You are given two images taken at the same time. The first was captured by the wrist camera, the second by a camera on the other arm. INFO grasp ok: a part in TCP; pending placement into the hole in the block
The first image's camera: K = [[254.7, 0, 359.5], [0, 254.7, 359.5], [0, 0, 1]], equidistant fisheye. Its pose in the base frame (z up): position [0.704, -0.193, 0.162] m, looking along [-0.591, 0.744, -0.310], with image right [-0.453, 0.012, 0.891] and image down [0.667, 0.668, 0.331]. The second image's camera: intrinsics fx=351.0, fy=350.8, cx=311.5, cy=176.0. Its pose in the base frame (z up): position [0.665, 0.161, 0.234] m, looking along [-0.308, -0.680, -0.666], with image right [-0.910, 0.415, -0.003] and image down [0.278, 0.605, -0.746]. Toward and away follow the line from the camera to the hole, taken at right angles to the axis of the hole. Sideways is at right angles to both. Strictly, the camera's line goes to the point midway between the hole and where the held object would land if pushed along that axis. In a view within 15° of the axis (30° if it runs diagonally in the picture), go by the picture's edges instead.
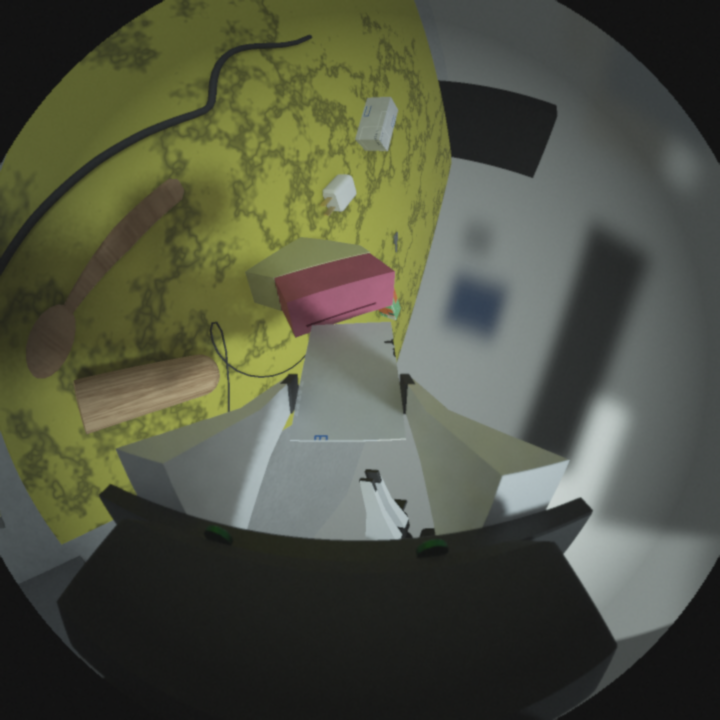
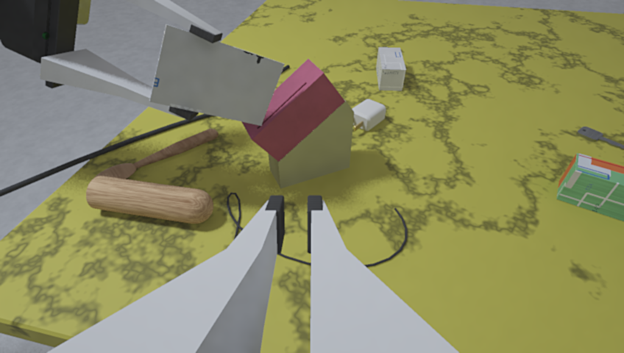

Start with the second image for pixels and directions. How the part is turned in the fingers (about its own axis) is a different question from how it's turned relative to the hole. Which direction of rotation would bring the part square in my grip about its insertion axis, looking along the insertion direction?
Clockwise

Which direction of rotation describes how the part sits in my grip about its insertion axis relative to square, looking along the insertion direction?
Counterclockwise

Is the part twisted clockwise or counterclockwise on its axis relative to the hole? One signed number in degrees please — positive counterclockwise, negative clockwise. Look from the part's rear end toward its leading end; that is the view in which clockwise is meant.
2

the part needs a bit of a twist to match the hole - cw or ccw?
cw

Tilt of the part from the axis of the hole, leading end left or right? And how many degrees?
Right, 28°
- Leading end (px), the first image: (351, 323)
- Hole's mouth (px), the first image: (342, 314)
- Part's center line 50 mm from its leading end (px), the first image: (348, 380)
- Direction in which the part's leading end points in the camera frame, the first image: [0.00, -0.72, 0.70]
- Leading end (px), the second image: (272, 95)
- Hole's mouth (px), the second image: (281, 105)
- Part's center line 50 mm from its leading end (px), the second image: (210, 79)
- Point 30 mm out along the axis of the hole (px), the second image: (258, 82)
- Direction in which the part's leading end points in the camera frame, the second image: [0.83, 0.12, 0.55]
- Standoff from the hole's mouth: 12.6 mm
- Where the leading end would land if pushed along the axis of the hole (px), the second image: (281, 105)
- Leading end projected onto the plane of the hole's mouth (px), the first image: (343, 313)

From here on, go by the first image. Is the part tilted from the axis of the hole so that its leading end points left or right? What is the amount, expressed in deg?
Right, 24°
